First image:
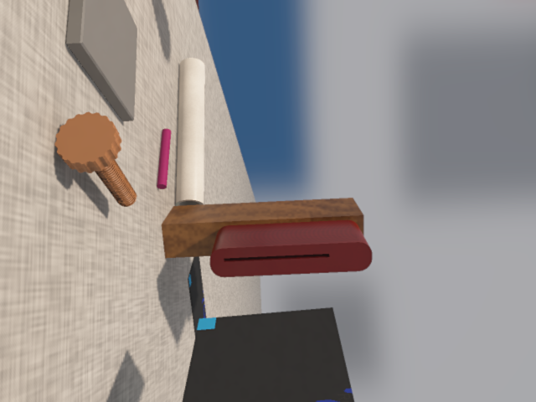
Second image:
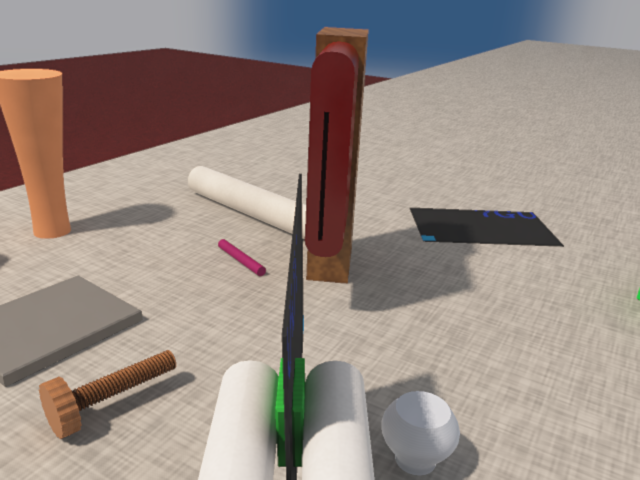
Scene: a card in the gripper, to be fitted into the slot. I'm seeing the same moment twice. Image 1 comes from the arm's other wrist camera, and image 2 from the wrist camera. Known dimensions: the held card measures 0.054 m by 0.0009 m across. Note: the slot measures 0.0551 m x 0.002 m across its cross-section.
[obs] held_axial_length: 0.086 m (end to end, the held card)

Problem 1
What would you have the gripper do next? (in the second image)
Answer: Tilt the card's rear end 6 degrees left, pivoting on its tip. Twist it 3 degrees clockwise, as seen from its rear end. Shift the card 5.3 mm towards the camera. Then slide it straight in.
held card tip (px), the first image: (265, 313)
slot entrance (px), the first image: (276, 257)
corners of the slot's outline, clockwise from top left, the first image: (224, 258), (328, 253), (328, 257), (224, 261)
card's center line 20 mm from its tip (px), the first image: (266, 345)
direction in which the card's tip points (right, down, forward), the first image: [-0.01, -0.37, 0.93]
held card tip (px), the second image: (301, 254)
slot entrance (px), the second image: (323, 179)
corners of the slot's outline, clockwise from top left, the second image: (324, 112), (329, 112), (322, 240), (317, 240)
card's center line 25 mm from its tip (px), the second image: (298, 294)
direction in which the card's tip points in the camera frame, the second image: [0.00, -0.41, 0.91]
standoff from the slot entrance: 60.0 mm
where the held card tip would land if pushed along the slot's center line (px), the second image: (320, 191)
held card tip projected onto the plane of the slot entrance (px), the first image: (266, 256)
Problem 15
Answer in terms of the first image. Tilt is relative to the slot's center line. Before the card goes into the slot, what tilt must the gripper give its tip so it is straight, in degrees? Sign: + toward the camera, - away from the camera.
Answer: -6°
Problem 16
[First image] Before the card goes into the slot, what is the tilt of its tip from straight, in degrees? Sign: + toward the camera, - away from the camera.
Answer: +6°
